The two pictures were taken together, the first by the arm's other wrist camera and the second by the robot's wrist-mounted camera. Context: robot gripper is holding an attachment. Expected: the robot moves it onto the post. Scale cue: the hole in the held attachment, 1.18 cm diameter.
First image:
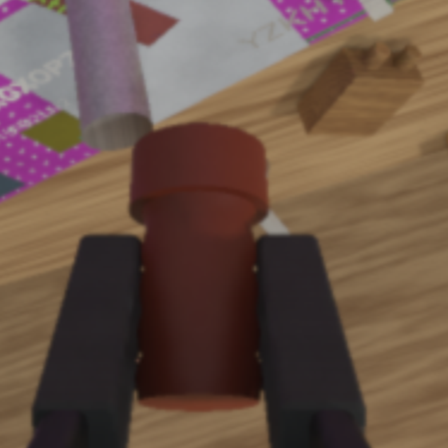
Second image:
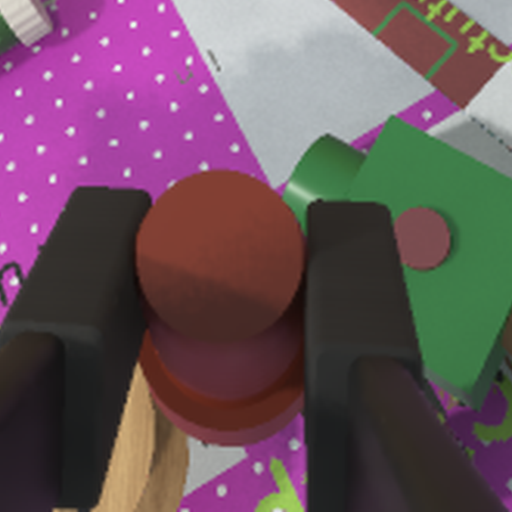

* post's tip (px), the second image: (337, 381)
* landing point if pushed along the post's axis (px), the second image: (239, 351)
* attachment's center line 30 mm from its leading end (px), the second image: (221, 265)

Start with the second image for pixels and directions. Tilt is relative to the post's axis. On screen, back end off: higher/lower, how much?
Higher, 3°
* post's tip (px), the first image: (117, 132)
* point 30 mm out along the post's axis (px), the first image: (150, 337)

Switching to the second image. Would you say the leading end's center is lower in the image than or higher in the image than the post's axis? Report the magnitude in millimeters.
higher, 4 mm

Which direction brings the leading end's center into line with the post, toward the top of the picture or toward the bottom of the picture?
down
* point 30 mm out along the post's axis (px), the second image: (283, 328)

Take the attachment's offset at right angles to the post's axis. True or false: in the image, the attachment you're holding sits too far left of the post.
True
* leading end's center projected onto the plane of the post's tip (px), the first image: (192, 127)
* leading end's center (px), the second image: (230, 344)
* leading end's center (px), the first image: (198, 152)

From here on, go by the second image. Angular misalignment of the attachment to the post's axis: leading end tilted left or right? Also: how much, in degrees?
left, 12°

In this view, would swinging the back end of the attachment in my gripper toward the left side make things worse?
No
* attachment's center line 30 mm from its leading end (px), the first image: (198, 369)
